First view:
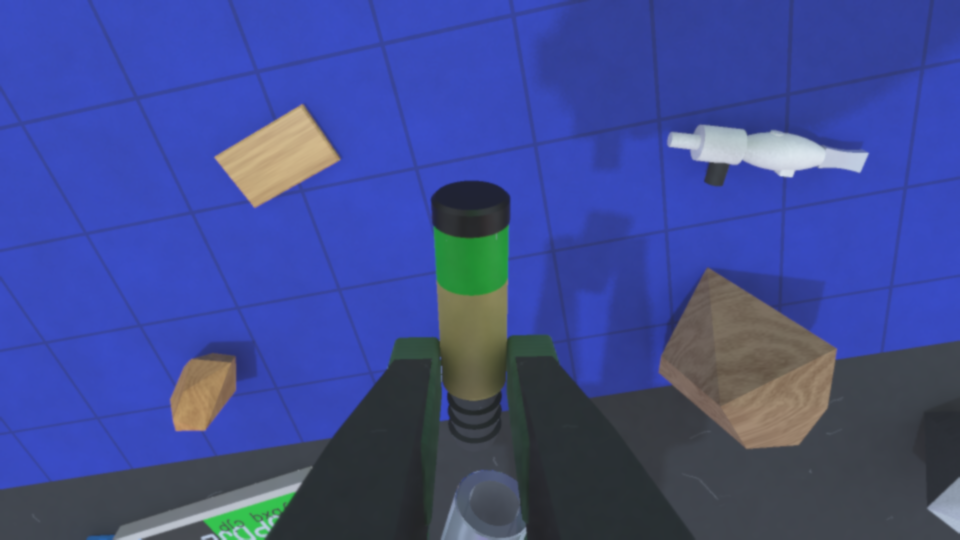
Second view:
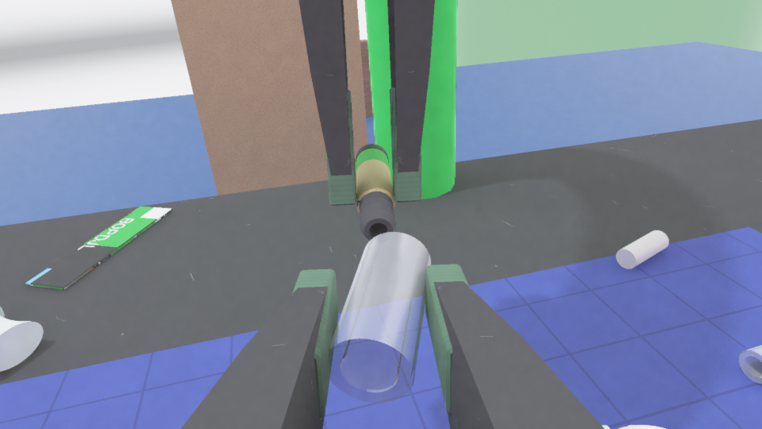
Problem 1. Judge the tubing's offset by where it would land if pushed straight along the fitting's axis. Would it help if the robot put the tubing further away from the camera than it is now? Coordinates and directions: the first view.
Yes
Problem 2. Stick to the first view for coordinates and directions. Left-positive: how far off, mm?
-3.5 mm
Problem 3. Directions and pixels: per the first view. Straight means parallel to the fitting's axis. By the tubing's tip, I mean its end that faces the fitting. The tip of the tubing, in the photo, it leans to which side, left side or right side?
right
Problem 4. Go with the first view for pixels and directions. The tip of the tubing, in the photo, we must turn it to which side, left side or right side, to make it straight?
left
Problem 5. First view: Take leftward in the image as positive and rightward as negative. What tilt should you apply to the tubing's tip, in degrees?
13.2°
